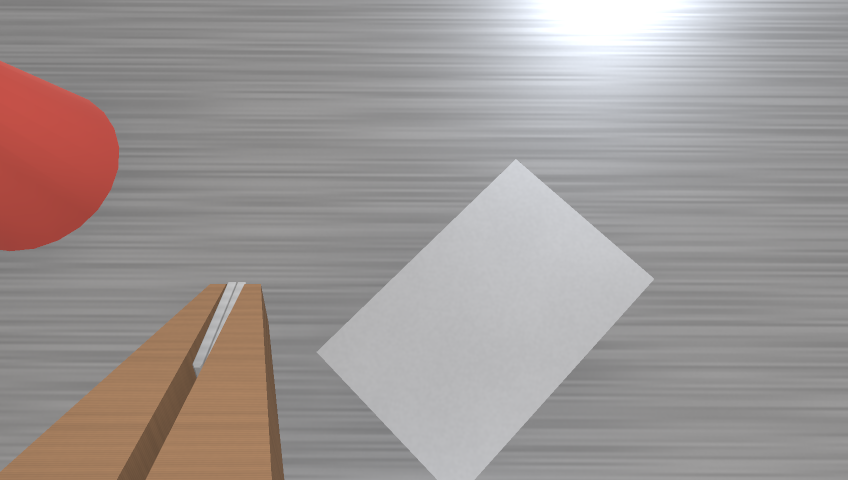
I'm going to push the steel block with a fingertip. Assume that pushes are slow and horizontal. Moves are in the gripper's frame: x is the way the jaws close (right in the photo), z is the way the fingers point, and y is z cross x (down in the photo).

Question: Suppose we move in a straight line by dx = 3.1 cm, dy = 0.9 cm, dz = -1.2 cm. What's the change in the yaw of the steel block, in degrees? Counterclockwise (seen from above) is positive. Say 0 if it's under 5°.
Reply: 25

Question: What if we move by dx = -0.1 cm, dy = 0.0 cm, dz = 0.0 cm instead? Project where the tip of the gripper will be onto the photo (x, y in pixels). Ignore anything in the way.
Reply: (236, 299)

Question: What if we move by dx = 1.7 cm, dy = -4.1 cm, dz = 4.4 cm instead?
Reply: (330, 46)
